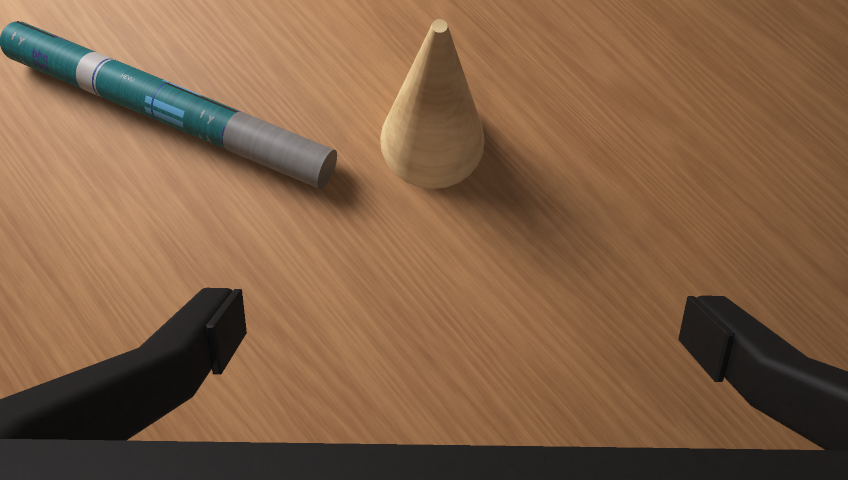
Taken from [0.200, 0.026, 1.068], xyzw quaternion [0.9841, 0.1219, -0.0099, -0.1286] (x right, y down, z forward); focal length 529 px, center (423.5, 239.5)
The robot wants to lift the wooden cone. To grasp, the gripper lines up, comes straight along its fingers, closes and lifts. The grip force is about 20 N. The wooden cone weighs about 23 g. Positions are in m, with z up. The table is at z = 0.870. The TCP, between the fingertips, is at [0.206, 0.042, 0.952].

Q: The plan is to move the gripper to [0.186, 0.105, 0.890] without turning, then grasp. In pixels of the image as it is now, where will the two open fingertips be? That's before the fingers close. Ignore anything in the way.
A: [303, 149] and [567, 154]

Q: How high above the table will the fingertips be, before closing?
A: 0.020 m

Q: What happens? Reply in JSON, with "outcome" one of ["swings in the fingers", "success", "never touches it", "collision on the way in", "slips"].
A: {"outcome": "slips"}
